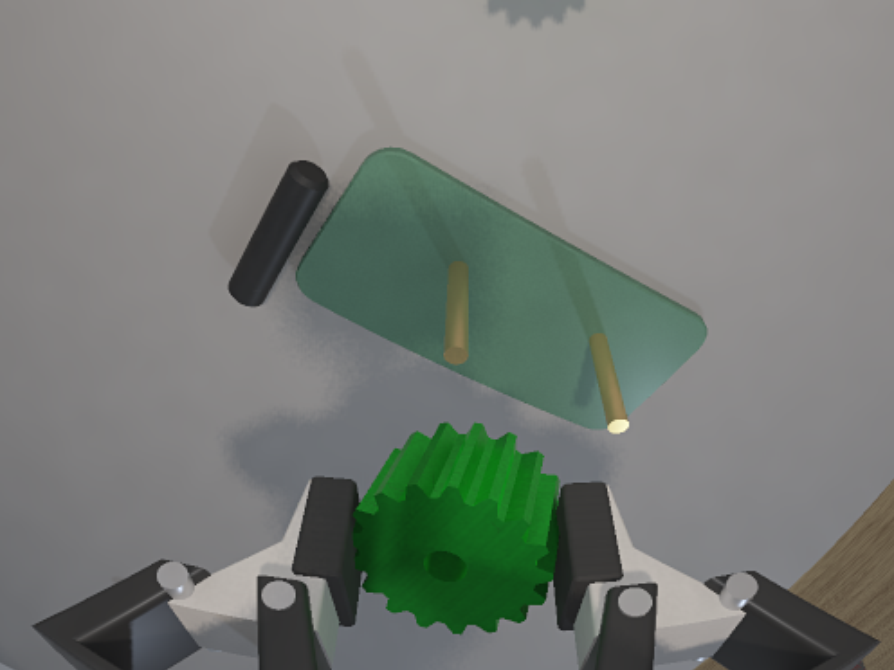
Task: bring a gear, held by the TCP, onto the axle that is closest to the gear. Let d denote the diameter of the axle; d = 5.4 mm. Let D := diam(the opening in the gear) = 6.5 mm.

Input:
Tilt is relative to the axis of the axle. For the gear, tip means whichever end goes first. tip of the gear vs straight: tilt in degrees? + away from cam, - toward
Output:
+18°
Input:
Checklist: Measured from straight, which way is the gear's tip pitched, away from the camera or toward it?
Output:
The tip is pitched 18° away from the camera.
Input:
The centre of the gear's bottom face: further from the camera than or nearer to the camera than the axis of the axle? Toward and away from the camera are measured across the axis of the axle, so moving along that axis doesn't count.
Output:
nearer
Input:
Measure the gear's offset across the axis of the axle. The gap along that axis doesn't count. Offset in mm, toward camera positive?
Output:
3 mm
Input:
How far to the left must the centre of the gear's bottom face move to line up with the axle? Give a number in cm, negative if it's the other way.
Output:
0.3
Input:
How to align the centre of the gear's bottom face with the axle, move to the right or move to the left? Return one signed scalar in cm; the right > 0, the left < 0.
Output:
-0.3
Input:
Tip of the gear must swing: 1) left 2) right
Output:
1
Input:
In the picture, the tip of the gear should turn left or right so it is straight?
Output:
left
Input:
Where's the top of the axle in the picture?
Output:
(456, 355)
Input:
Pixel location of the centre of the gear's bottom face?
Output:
(471, 498)
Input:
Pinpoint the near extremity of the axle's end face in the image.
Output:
(456, 346)
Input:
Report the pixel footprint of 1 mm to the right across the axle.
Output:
4.6
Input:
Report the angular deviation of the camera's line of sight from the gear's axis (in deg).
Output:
38°
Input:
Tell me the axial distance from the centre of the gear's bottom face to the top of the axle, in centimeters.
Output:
4.1 cm
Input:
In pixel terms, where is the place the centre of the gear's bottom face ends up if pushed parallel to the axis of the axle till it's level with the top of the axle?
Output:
(471, 344)
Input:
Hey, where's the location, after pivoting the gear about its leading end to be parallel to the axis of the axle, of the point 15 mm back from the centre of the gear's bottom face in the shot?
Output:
(470, 571)
